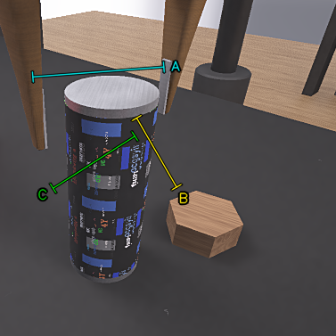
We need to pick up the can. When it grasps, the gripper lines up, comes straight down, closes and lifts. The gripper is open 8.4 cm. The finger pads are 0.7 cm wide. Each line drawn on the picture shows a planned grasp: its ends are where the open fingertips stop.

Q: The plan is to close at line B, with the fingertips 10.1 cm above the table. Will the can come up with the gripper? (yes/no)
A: no
